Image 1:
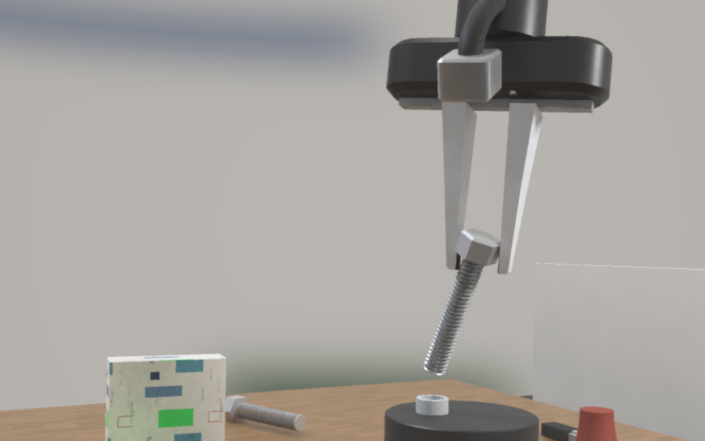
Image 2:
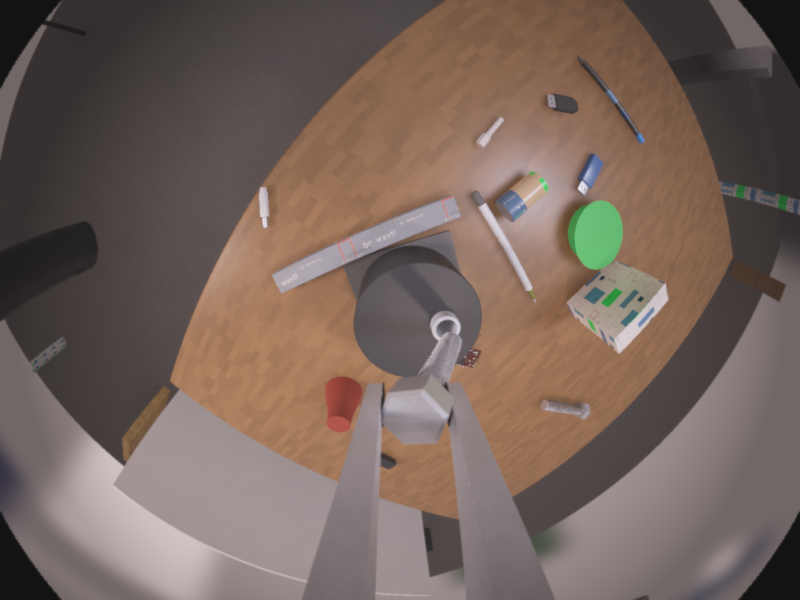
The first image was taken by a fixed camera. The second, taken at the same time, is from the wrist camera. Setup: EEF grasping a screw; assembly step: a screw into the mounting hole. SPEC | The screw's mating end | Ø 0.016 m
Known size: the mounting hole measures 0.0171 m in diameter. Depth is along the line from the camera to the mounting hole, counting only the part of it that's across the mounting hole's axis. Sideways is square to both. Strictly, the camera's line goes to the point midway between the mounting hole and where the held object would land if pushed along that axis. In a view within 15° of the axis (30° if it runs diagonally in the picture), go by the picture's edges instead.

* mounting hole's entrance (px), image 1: (432, 397)
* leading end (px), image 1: (433, 370)
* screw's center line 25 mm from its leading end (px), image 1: (445, 338)
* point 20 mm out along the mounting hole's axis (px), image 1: (432, 368)
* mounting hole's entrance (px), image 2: (446, 329)
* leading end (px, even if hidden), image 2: (451, 342)
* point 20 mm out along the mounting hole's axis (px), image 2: (452, 342)
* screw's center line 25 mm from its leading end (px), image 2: (445, 354)
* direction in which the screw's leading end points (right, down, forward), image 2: [0.31, -0.16, 0.94]
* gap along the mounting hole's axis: 18.9 mm
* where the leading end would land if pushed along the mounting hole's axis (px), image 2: (445, 329)
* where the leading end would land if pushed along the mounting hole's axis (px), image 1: (433, 397)
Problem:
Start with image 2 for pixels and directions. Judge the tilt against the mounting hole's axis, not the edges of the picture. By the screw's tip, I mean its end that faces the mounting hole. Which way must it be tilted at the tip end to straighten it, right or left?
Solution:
left
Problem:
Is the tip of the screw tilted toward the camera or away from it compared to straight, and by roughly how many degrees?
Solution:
Away from the camera, 21°
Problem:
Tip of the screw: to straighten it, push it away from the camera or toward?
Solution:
Toward
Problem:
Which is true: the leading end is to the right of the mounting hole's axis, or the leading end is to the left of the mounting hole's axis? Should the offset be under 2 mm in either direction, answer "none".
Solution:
none
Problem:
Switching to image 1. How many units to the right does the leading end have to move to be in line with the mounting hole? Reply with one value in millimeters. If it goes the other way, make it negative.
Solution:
-0.8
